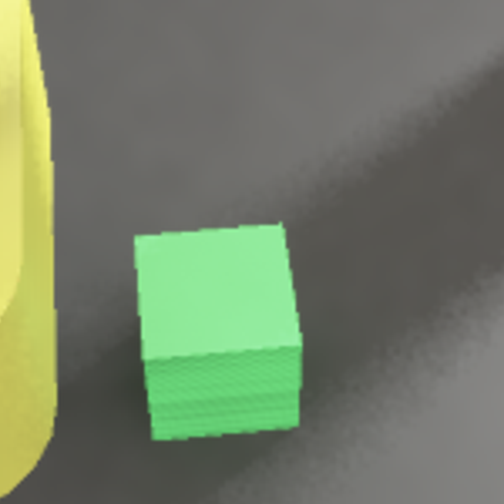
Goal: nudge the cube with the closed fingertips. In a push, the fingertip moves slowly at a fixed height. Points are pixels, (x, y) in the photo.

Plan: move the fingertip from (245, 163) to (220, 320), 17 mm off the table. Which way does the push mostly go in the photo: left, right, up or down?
down

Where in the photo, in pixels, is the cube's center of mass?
(217, 333)

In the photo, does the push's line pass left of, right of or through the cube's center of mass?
Through it

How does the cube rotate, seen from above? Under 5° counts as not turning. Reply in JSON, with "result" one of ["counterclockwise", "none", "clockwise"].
{"result": "none"}
